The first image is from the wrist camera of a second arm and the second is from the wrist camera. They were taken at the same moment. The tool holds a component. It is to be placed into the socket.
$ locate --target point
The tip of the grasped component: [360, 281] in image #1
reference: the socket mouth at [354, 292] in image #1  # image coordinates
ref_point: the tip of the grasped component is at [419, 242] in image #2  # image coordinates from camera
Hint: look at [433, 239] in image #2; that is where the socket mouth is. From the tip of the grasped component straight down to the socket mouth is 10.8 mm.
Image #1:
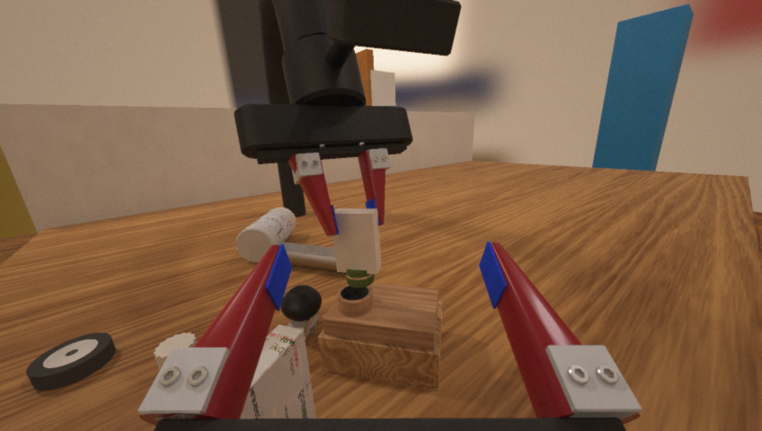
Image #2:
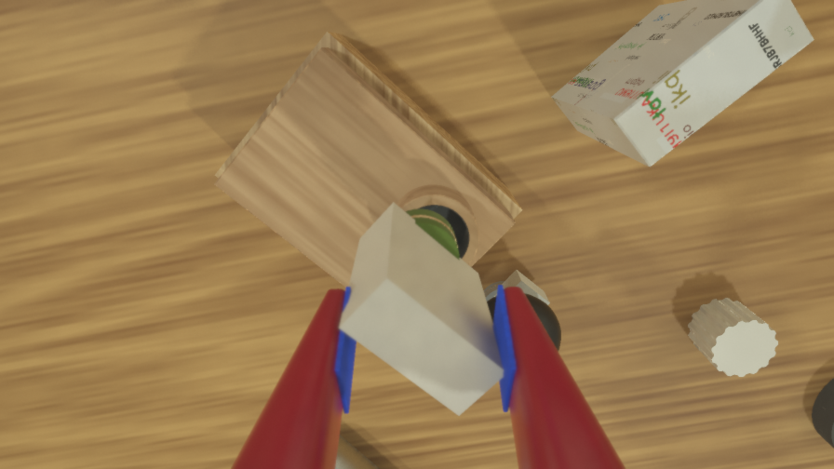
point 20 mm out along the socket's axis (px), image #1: [353, 271]
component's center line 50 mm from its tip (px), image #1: [355, 226]
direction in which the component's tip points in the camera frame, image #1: [0.07, 0.96, 0.27]
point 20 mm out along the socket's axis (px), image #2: [435, 260]
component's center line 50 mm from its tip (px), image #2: [423, 320]
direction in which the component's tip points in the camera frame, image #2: [-0.02, -0.36, 0.93]
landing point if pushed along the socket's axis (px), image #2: [419, 231]
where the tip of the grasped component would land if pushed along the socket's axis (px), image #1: [361, 291]
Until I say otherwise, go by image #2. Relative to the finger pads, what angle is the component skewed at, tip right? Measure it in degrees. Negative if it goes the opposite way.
-1
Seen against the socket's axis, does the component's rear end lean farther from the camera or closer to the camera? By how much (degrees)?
farther, 2°
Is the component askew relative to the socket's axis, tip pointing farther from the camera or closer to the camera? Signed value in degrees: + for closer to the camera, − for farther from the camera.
2
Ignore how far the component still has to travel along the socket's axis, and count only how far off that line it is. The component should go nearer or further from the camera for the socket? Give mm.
Further, 3.2 mm.
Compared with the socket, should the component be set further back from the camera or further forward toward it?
Further back
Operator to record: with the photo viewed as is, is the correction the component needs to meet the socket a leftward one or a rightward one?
Rightward
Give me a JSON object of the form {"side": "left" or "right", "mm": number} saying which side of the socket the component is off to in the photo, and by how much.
{"side": "left", "mm": 5.0}
